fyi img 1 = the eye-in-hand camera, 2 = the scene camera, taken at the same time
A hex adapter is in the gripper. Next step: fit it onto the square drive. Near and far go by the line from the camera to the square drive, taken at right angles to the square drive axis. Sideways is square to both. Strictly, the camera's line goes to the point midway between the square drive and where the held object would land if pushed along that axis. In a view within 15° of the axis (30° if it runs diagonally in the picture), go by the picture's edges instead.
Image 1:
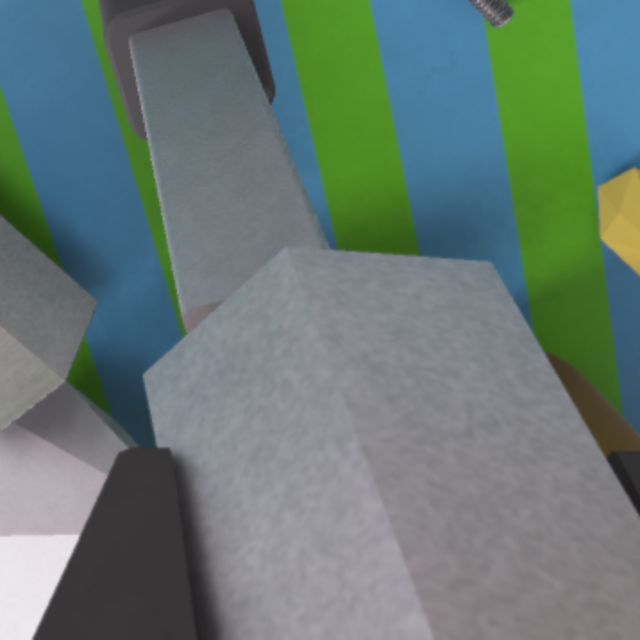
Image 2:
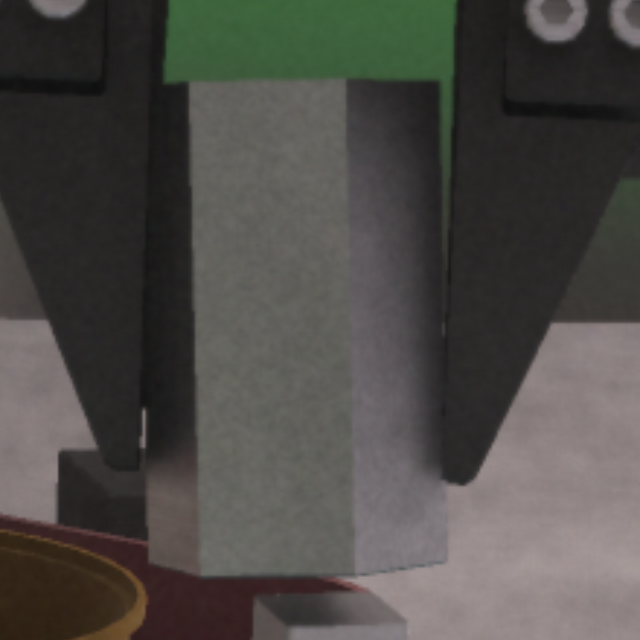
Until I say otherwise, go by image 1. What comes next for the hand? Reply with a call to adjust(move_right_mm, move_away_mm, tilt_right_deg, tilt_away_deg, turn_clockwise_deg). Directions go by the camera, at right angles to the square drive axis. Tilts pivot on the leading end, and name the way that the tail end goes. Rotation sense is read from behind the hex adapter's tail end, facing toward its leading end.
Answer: adjust(-3.6, -0.4, -1, -9, 5)
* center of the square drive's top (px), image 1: (277, 355)
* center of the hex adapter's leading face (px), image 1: (336, 383)
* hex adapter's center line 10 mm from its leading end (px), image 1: (376, 490)
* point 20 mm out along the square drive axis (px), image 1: (333, 542)
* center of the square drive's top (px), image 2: (330, 609)
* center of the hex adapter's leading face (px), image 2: (297, 564)
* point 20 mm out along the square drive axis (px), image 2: (340, 413)
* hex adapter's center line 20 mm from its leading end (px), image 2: (293, 362)
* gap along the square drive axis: 4.7 mm
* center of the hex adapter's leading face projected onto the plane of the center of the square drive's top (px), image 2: (295, 609)
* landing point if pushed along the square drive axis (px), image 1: (323, 346)
